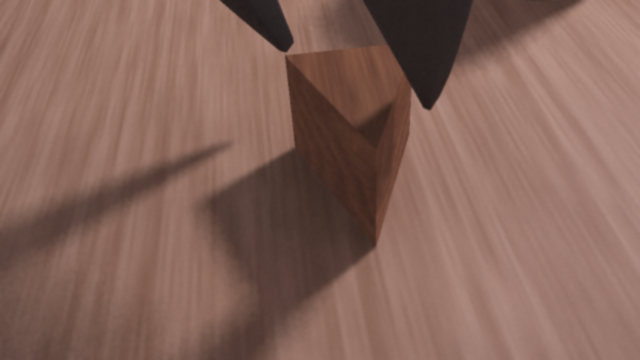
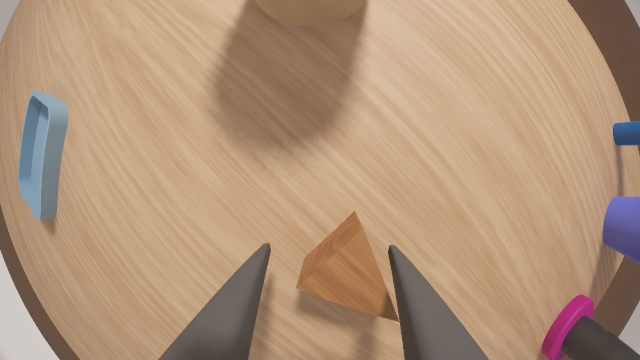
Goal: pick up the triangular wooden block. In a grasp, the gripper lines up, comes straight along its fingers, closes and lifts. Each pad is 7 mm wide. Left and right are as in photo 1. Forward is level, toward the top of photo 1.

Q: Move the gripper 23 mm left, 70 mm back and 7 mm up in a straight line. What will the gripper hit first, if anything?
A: Nothing
